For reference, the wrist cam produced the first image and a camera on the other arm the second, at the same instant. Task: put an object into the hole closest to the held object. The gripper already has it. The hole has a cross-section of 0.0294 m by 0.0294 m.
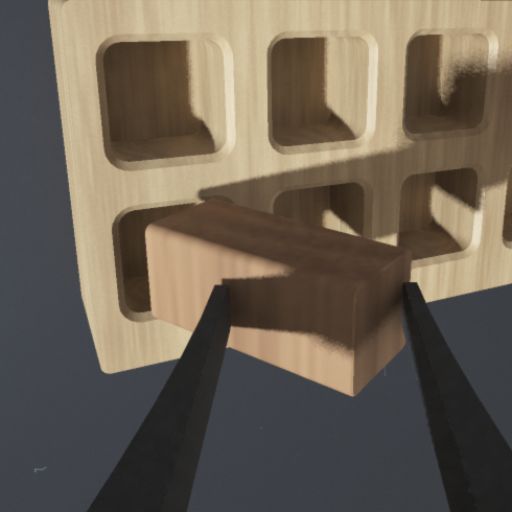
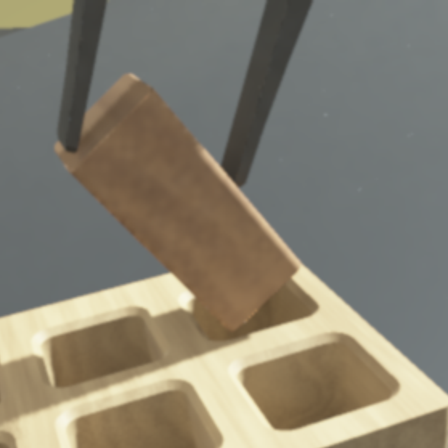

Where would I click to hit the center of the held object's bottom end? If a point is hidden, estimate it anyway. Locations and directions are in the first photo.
[184, 255]
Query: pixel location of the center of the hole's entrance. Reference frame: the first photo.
[179, 258]
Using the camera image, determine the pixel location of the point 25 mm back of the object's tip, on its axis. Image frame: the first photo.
[261, 281]
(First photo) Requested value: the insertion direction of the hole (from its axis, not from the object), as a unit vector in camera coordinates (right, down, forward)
[-0.44, -0.29, 0.85]
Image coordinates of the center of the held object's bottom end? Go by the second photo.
[250, 282]
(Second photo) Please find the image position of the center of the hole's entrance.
[246, 302]
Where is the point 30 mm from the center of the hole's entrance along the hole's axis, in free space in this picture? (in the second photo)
[234, 199]
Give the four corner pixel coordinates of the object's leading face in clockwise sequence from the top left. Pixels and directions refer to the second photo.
[203, 297], [266, 236], [302, 267], [232, 333]
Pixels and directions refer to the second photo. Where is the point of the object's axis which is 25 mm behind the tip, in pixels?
[191, 219]
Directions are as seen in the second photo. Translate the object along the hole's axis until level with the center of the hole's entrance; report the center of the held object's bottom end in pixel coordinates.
[253, 308]
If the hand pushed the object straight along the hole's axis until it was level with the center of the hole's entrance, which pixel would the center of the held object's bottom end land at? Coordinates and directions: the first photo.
[177, 245]
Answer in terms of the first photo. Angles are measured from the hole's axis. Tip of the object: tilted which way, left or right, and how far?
31.8° to the left
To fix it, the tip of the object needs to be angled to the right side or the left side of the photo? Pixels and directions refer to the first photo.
It needs to be angled to the right side.
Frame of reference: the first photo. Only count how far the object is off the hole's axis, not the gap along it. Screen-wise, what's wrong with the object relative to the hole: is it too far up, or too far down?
It's too far up on the screen.
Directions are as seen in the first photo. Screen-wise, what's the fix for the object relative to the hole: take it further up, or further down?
Take it further down on the screen.
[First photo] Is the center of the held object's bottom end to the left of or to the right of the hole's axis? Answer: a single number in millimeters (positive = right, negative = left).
0
